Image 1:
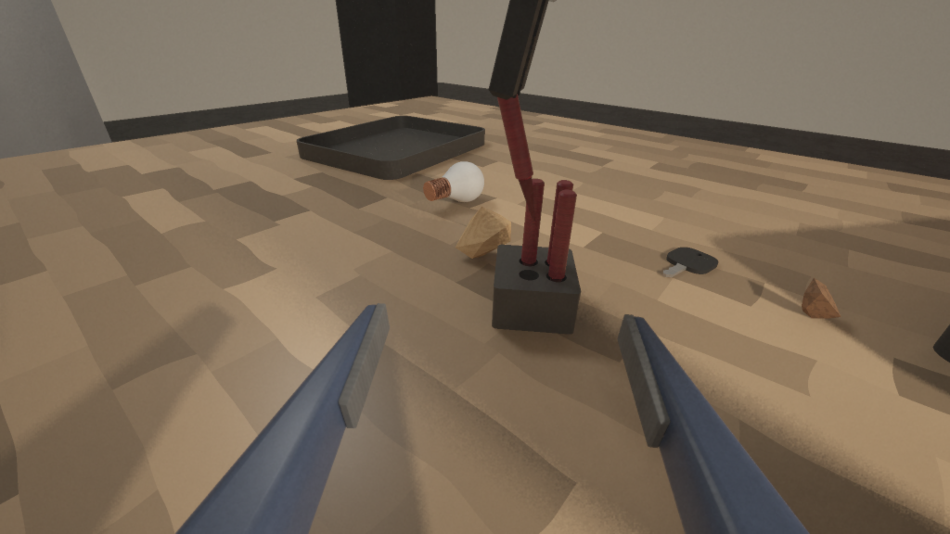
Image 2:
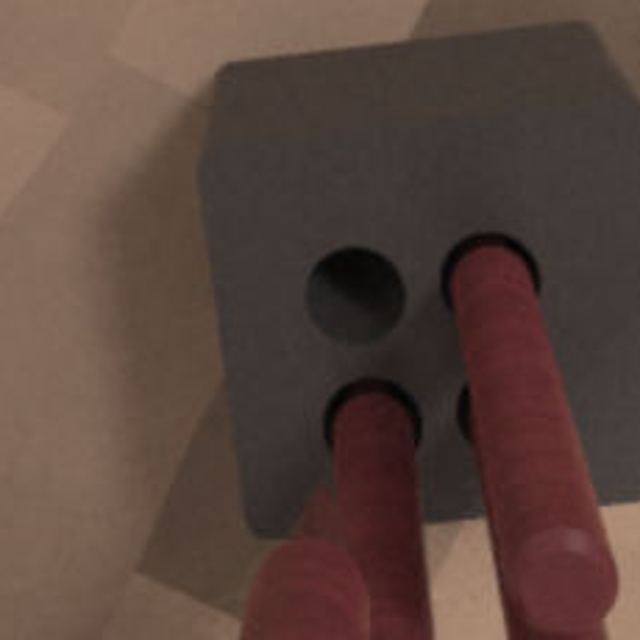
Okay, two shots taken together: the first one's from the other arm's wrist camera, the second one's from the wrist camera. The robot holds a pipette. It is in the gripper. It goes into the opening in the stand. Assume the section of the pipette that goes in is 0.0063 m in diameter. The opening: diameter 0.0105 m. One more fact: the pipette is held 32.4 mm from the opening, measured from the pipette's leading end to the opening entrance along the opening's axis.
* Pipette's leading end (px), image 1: (534, 220)
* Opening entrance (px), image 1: (528, 274)
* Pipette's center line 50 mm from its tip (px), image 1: (510, 111)
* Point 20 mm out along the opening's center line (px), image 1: (532, 240)
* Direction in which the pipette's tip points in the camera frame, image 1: [0.26, 0.84, 0.48]
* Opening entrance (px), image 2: (355, 296)
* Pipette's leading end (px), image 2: (323, 493)
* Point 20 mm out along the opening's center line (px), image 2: (361, 407)
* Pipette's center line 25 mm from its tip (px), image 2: (306, 625)
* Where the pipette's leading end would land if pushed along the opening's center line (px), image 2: (321, 295)
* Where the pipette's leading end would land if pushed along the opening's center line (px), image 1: (528, 278)

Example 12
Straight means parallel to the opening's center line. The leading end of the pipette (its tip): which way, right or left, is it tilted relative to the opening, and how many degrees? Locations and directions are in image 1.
Right, 16°

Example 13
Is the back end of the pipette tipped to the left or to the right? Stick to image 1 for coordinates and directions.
left

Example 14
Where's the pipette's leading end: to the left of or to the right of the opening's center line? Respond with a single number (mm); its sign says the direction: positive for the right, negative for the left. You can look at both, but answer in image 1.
-0.2

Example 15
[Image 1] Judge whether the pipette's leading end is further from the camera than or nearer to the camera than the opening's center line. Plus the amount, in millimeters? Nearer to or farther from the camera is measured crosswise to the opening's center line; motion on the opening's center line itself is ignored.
Nearer, 3.5 mm

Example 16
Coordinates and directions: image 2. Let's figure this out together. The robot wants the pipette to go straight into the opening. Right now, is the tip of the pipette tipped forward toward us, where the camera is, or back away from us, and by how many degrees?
Back away from us, 16 degrees.

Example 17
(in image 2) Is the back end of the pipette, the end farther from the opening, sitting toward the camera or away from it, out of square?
Toward the camera

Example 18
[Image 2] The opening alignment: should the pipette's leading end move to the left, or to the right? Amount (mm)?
Right, 3.5 mm

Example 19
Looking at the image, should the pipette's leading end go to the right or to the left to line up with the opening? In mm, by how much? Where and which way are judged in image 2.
Right, 3.5 mm

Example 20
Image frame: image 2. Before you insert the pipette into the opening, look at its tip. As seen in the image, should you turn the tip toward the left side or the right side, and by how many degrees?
The left side, 2 degrees

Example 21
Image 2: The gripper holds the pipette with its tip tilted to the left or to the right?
The tip is tilted to the right.
